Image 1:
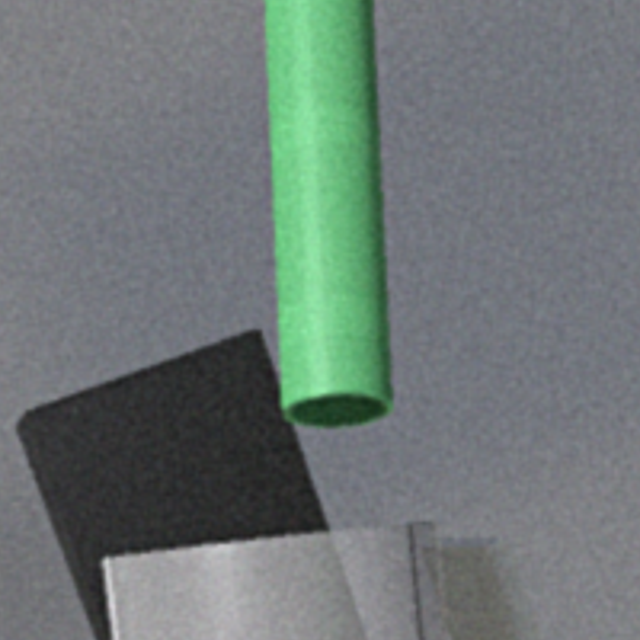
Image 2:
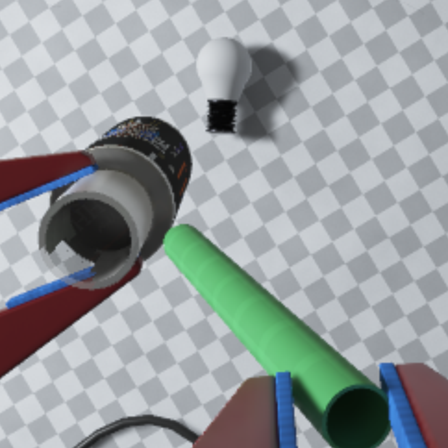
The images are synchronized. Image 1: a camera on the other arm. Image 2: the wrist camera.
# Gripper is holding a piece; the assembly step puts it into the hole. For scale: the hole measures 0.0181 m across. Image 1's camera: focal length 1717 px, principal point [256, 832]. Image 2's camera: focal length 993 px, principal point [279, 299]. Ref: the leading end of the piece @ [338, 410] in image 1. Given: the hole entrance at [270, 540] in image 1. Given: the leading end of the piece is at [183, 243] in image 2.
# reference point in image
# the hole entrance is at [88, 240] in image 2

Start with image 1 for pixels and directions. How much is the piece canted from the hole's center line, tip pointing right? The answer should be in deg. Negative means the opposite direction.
-3.4
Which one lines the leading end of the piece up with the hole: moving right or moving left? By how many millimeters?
5.5 mm left
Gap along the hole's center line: 9.1 mm
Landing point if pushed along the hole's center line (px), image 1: [351, 535]
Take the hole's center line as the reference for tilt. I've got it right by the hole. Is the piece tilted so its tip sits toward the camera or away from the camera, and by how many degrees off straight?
Tip toward the camera, 13.8°
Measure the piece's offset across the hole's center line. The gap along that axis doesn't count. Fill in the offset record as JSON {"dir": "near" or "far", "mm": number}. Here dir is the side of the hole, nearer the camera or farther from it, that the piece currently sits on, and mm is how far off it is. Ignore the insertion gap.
{"dir": "far", "mm": 19.9}
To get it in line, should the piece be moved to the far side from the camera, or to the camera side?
To the camera side, 19.9 mm.
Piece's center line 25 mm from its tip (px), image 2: [209, 269]
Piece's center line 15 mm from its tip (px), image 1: [329, 214]
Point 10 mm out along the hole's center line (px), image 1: [252, 379]
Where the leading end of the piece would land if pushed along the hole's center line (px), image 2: [186, 234]
